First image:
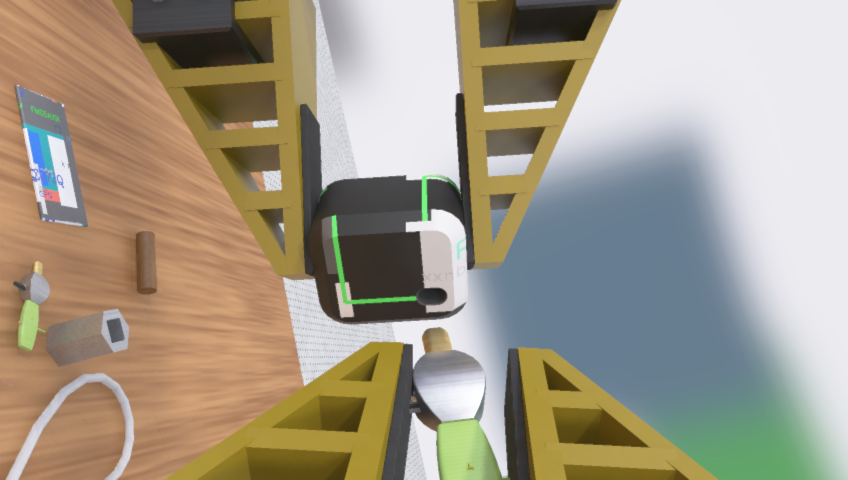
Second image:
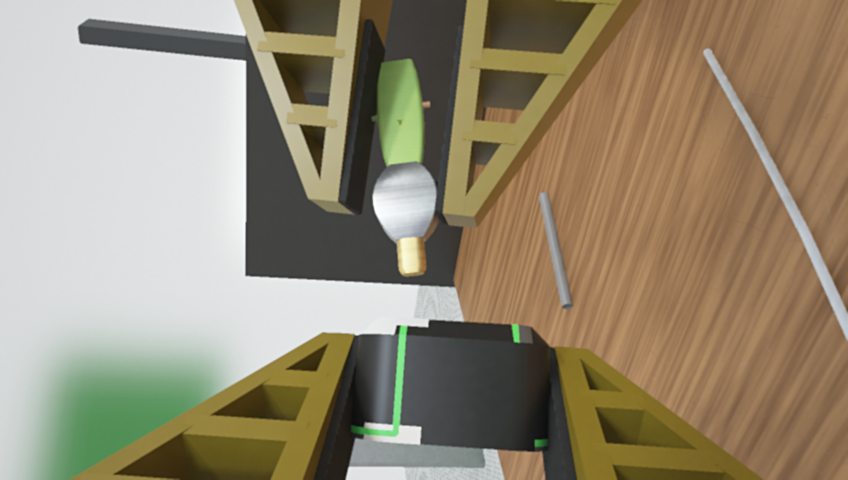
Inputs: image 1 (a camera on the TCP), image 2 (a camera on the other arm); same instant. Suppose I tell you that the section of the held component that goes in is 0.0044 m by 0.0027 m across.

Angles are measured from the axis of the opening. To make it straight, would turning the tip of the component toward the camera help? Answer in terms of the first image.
No
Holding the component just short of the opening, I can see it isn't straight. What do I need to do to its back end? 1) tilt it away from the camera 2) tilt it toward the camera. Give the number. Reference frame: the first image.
2
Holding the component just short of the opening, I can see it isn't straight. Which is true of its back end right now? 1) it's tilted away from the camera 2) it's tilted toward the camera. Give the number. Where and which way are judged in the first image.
1
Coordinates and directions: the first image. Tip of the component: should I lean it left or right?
Right.
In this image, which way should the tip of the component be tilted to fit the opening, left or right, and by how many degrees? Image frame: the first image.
Right, 9 degrees
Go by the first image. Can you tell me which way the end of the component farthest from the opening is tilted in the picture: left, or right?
Right
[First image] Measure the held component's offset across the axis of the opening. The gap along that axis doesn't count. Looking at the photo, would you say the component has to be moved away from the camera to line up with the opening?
No
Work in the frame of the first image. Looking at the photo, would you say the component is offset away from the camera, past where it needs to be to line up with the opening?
Yes
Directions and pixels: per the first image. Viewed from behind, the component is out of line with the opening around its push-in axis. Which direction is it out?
Clockwise
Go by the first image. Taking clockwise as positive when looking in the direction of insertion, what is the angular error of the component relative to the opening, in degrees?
4°
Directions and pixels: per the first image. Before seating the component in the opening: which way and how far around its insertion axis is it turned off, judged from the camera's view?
clockwise 4°
